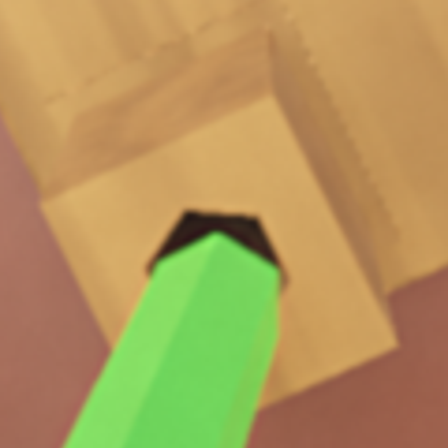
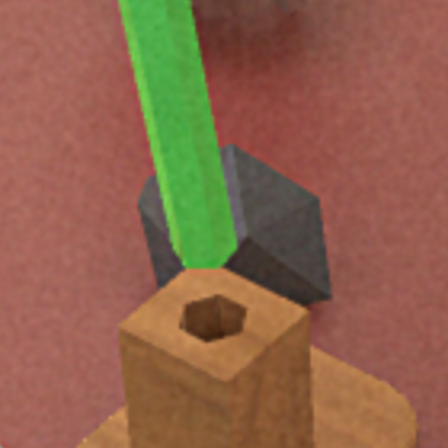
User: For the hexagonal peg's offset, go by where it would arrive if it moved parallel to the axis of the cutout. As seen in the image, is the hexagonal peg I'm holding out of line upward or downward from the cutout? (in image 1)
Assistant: upward

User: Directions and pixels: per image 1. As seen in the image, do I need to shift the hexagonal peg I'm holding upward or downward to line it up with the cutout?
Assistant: downward

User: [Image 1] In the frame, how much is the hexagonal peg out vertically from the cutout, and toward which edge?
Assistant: 1.4 mm, toward the top edge

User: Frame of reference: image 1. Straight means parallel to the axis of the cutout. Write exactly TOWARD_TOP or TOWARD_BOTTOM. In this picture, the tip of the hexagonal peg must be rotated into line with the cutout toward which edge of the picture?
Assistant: TOWARD_BOTTOM

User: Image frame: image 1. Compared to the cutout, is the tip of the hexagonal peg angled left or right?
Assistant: Right.
